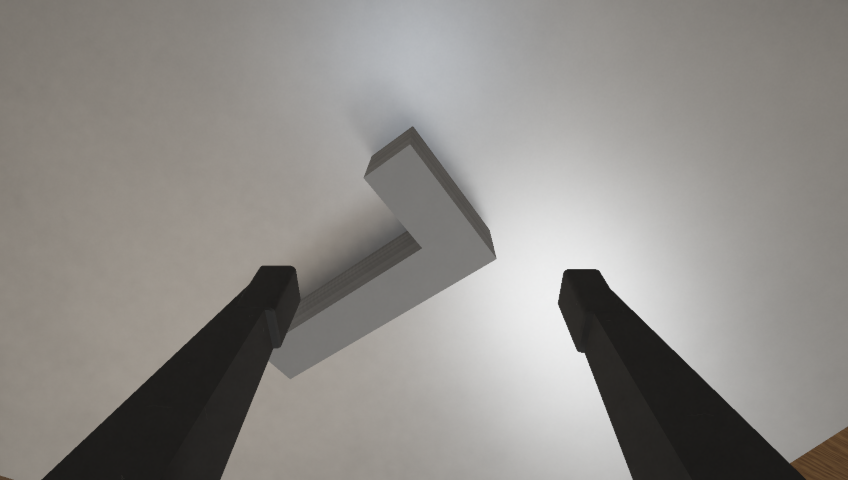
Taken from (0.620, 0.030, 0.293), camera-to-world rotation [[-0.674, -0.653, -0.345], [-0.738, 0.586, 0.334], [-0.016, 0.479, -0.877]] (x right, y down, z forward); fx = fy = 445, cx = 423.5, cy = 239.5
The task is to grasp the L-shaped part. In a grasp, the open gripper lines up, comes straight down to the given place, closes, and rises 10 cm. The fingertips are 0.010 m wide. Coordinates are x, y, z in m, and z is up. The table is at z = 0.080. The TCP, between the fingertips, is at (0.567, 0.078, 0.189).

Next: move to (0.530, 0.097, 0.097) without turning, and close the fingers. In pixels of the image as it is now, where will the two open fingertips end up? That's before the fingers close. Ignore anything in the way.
(378, 246) and (524, 248)

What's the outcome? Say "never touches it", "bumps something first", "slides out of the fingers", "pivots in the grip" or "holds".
holds

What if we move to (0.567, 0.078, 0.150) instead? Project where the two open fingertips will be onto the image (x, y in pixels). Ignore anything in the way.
(327, 223) and (533, 225)

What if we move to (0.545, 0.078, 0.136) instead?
(374, 244) and (557, 246)

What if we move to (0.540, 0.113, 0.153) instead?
(319, 322) and (503, 324)

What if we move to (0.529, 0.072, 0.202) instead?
(402, 380) and (664, 384)
